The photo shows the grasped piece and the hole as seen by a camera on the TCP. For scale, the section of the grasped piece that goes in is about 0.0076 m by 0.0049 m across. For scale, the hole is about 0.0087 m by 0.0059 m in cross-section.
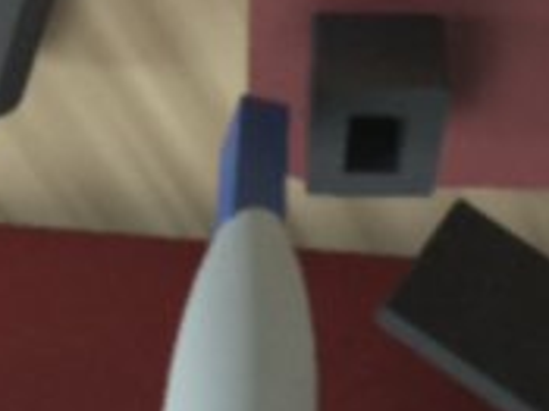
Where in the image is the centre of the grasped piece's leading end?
[254, 125]
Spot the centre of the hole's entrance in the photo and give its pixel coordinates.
[375, 145]
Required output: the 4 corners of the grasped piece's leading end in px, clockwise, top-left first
[240, 91], [290, 102], [268, 158], [219, 147]
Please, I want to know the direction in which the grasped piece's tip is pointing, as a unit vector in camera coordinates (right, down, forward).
[0.05, -0.75, 0.65]
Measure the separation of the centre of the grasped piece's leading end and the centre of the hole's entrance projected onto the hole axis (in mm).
1.3 mm
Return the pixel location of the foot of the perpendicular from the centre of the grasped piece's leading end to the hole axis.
[375, 155]
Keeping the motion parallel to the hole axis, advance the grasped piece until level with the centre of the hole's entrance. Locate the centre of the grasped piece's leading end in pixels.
[254, 115]
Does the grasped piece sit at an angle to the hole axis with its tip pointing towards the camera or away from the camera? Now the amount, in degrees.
Away, 5 degrees
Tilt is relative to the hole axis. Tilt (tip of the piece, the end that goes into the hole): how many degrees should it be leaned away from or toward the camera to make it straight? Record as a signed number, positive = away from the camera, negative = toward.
-5°
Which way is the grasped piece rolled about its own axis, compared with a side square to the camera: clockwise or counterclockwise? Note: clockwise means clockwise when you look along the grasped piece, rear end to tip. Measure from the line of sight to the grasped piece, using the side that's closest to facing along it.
Clockwise
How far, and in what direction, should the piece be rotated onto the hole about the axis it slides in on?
14 degrees counterclockwise
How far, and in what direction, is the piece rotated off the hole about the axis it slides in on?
14 degrees clockwise
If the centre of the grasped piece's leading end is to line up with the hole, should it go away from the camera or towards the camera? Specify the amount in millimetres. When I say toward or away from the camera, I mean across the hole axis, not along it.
Away, 4.8 mm
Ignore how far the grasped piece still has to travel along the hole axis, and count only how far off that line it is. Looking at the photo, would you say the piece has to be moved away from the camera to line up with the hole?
Yes
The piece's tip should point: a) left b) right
a
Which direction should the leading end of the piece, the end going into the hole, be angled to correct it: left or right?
left
